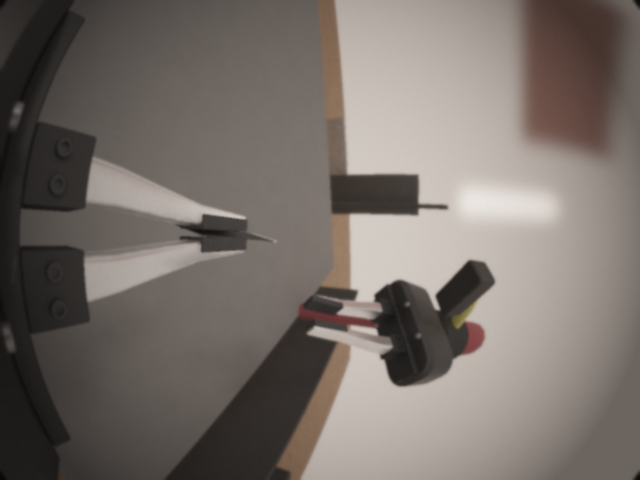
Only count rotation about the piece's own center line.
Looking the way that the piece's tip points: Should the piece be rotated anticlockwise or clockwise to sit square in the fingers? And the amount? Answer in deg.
Anticlockwise, 13°
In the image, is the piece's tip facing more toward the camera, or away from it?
Away
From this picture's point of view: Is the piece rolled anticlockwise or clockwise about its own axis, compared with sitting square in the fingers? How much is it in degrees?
Clockwise, 13°
